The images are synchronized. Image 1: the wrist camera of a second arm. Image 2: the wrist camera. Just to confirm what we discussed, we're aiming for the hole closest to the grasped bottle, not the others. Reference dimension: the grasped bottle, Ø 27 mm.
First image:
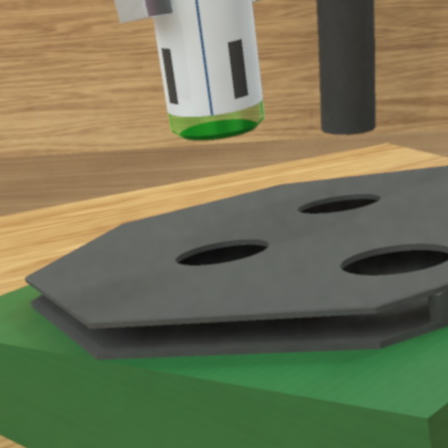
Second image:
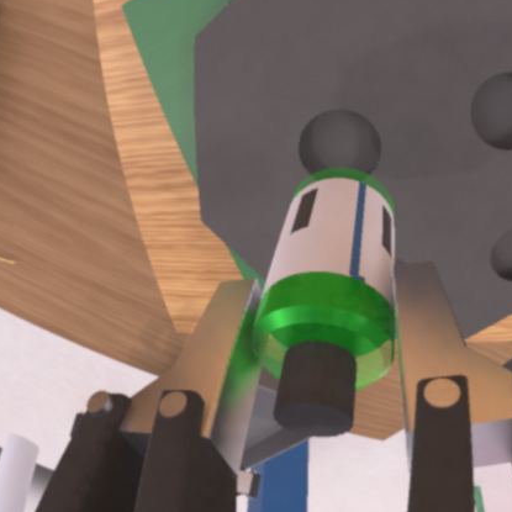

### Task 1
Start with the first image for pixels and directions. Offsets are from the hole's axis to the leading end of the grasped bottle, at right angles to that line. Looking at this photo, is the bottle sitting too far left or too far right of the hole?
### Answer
It's sitting too far right.

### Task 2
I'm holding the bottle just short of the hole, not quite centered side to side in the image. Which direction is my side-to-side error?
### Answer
Rightward.

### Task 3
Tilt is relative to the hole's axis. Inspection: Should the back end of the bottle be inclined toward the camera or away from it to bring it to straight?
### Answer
The back end should be inclined 9° away from the camera.

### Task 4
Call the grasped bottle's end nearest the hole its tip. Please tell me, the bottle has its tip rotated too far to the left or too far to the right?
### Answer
Too far to the left.

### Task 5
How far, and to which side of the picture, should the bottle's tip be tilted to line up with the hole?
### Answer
2° to the right

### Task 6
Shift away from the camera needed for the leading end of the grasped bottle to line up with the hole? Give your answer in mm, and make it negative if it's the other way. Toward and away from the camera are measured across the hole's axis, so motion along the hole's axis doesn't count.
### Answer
3

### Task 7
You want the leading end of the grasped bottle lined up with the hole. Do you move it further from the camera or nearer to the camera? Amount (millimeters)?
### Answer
3 mm further
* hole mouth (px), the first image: (222,251)
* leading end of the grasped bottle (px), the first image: (218,129)
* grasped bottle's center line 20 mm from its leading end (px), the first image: (209,58)
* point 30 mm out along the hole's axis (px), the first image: (204,152)
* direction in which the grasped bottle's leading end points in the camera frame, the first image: [0.13, 0.91, 0.40]
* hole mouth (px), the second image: (339,149)
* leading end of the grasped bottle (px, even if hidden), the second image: (343,207)
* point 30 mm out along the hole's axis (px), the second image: (333,181)
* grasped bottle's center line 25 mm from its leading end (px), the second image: (333,271)
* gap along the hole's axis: 36 mm
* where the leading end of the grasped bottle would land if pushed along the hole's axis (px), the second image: (347,163)
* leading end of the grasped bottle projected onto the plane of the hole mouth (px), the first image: (239,251)
